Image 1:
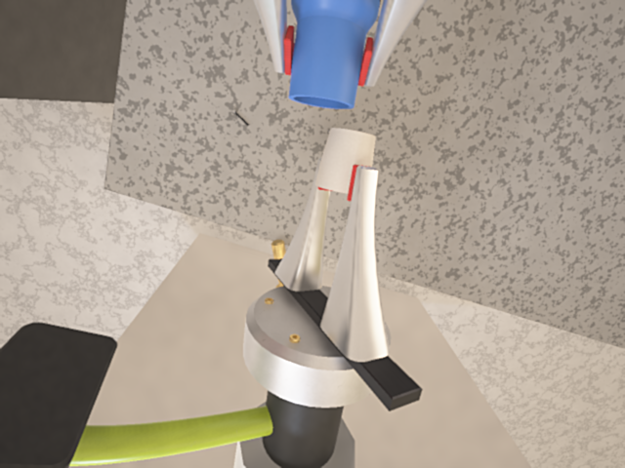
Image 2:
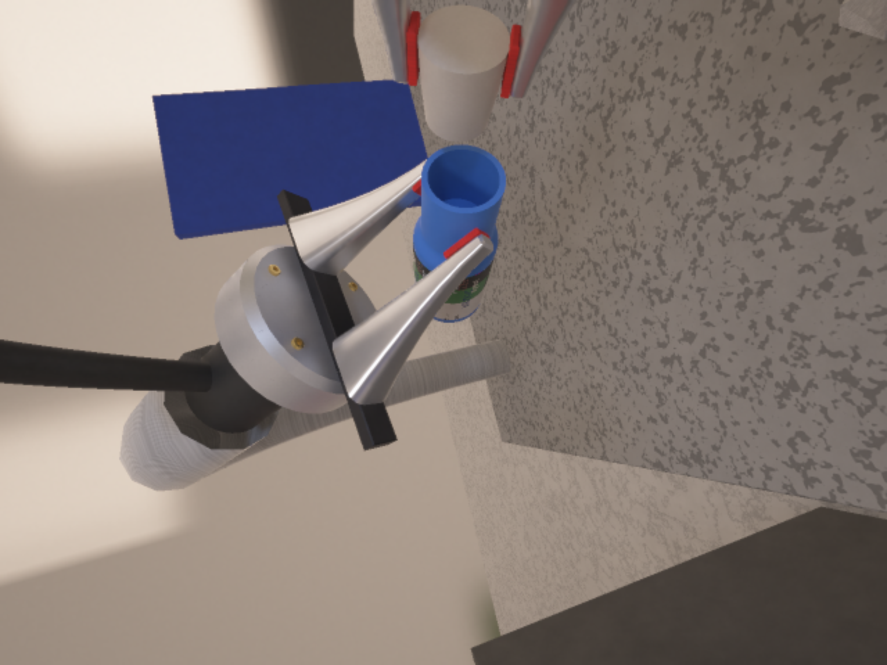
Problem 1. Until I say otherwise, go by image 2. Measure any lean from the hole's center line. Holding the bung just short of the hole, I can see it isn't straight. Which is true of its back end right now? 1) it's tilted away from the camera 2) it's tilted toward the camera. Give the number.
2

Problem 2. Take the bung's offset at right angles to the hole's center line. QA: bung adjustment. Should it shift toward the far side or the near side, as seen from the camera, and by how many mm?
Near side, 15.6 mm

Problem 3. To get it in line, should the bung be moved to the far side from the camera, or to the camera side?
To the camera side, 15.6 mm.

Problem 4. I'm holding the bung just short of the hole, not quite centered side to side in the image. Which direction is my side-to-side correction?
Rightward.

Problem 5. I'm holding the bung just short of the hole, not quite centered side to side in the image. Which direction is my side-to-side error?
Leftward.

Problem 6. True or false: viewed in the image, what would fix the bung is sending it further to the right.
True
